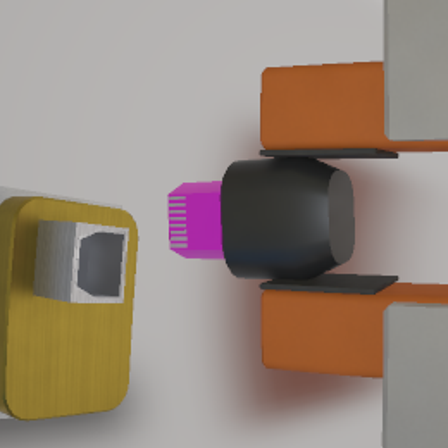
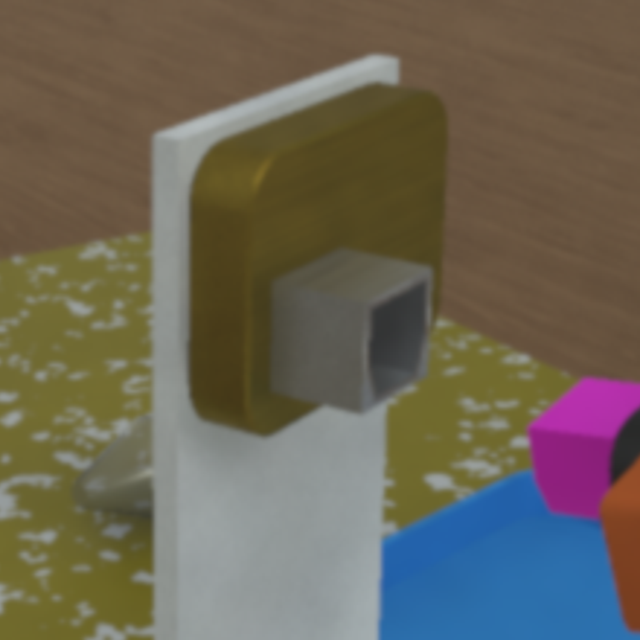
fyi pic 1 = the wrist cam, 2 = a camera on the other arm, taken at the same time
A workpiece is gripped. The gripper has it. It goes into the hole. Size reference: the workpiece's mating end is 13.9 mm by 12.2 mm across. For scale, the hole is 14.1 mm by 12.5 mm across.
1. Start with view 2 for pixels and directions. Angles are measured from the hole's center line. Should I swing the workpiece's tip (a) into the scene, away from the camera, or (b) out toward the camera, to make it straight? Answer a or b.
b

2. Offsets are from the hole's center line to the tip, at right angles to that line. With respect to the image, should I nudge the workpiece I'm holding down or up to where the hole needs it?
up

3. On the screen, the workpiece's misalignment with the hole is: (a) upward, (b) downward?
(b) downward

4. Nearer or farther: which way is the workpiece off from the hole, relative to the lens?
Nearer

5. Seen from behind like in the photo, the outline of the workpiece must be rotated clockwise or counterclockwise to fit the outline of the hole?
clockwise

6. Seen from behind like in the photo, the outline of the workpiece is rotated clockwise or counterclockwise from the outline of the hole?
counterclockwise

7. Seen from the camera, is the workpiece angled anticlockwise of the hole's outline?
Yes

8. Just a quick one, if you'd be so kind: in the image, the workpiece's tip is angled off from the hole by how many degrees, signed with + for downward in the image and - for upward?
+6°

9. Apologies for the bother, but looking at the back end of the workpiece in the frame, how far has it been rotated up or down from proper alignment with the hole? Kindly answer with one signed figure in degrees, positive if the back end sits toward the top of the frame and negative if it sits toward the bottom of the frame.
+6°
